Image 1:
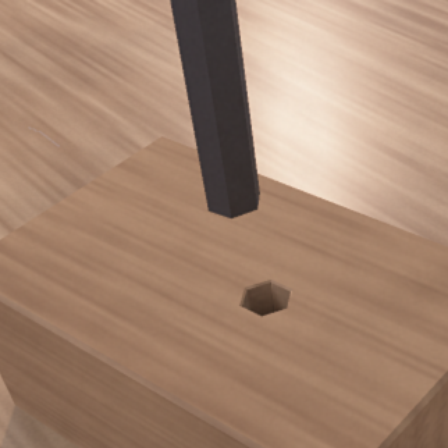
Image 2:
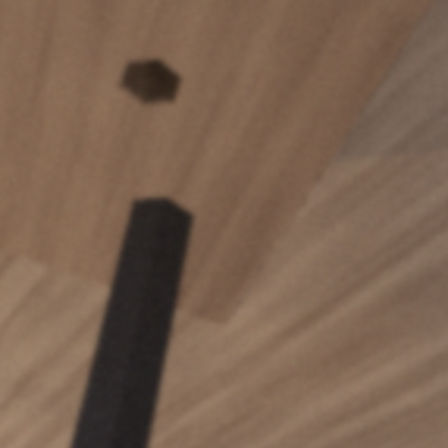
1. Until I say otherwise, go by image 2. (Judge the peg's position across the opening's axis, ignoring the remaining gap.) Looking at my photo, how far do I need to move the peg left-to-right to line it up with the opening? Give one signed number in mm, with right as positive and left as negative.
-5.5 mm
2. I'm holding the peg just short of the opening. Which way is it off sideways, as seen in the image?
Right.
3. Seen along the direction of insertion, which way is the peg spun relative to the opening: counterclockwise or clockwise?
It's spun counterclockwise.
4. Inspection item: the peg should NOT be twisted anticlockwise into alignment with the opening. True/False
True
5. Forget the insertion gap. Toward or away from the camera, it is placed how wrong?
Too much toward the camera
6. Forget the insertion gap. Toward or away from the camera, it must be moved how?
Away from the camera
